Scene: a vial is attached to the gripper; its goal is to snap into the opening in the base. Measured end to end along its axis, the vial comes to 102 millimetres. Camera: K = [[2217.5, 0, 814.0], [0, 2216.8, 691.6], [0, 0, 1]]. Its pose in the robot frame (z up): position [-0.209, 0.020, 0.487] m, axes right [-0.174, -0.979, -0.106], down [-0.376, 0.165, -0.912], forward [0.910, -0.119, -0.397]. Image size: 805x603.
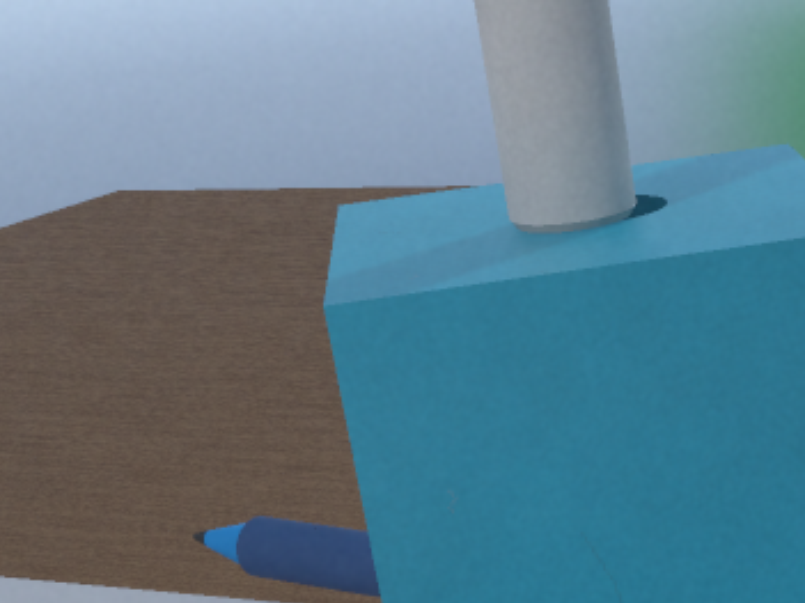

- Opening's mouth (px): (598, 210)
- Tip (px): (574, 219)
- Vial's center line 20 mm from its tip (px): (546, 32)
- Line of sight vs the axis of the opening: 79°
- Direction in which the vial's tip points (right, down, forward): [0.11, 0.91, 0.40]
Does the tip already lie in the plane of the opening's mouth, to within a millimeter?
Yes
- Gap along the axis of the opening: 0 mm
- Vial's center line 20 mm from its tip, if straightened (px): (546, 32)
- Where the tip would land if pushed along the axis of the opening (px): (574, 220)
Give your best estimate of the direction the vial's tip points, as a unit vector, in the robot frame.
[0.00, 0.00, -1.00]
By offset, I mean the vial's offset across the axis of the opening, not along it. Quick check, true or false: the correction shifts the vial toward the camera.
False
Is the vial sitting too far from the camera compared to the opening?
No
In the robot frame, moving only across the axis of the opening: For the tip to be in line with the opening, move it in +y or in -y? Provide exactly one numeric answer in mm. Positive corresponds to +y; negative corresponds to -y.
-3
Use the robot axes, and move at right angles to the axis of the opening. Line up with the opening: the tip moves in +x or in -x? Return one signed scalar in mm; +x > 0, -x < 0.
4
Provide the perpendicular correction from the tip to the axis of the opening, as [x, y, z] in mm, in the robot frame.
[4.1, -3.0, 0.0]
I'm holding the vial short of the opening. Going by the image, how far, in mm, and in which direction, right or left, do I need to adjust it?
3 mm, right
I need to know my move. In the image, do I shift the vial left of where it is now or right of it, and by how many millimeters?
Right of it, 3 mm
